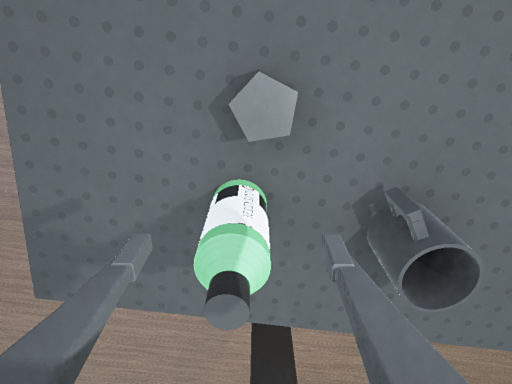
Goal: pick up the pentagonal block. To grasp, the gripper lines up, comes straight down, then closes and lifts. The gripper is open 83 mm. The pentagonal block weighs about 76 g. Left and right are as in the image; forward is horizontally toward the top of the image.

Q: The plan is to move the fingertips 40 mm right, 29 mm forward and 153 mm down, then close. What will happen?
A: A finger hits the pentagonal block on the way in.

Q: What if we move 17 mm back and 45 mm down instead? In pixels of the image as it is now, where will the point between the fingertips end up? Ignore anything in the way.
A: (241, 227)

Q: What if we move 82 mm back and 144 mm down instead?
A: (247, 236)

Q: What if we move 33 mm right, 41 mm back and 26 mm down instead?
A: (293, 276)

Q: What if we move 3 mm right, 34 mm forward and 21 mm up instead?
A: (239, 195)
